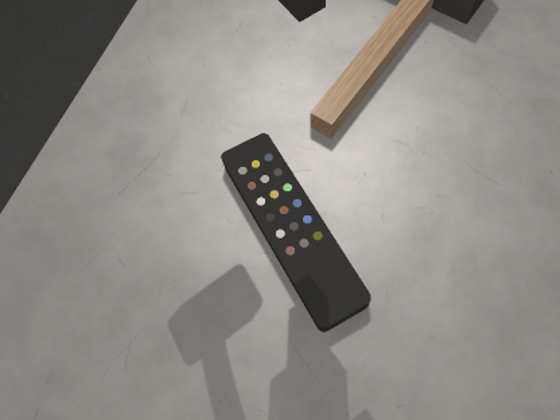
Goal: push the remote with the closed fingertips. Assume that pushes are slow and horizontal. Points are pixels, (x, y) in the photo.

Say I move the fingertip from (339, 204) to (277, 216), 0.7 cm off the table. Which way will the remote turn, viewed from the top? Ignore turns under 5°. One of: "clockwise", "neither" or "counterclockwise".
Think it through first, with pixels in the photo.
In the photo, it goes mostly left.
The center of mass is at (292, 226).
The push's line passes above the center of mass.
Pushing left, above the center of mass, turns it counterclockwise.
Answer: counterclockwise
